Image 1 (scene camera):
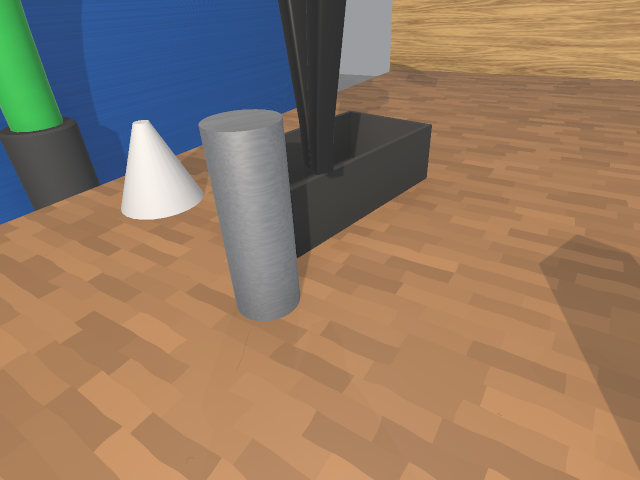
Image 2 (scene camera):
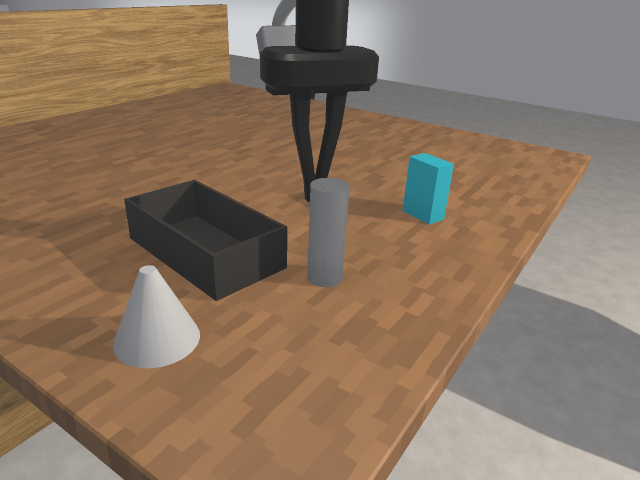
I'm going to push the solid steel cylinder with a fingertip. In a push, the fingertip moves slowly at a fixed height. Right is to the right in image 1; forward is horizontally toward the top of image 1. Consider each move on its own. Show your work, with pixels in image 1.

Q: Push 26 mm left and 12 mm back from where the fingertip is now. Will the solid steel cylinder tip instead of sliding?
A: Center of mass: (256, 221)
Path: (318, 167) to (265, 178)
The push is 73 mm up, and the edge of the base is 18 mm past the center of mass.
Tipping takes table friction over about 0.2, and most tables have more.
Answer: Yes

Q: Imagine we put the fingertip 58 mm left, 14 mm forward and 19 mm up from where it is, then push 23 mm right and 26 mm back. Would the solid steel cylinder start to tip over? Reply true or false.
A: Center of mass: (256, 221)
Path: (204, 128) to (240, 142)
The push is 92 mm up, and the edge of the base is 18 mm past the center of mass.
Tipping takes table friction over about 0.2, and most tables have more.
Answer: true

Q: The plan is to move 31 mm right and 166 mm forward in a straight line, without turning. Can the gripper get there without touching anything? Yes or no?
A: Path of the gripper's tip: (318, 167) to (355, 94)
Height above the table: 73 mm to 73 mm
Nothing is in the way.
Answer: Yes

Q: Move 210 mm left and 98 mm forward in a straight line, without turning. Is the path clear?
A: Path of the gripper's tip: (318, 167) to (33, 130)
Height above the table: 73 mm to 73 mm
After 19 mm, a finger hits the solid steel cylinder at (277, 112).
Answer: No
